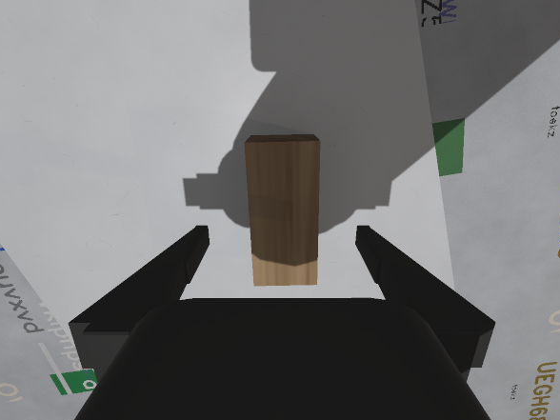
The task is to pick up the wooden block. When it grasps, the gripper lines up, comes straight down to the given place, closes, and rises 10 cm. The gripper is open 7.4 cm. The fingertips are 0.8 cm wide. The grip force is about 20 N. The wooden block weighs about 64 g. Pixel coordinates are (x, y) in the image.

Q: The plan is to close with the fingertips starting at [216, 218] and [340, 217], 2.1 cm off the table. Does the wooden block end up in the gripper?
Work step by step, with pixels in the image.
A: Way in: clear.
The fingers overlap it by 1.1 cm from their tips.
Width at the pads: 3.8 cm
Once gripped, the pads press on it head-on.
Weight: about 64 g
Center of mass: [283, 209], 0.3 cm horizontally from the middle of where it's gripped
The pads can hold that.
Answer: Yes.
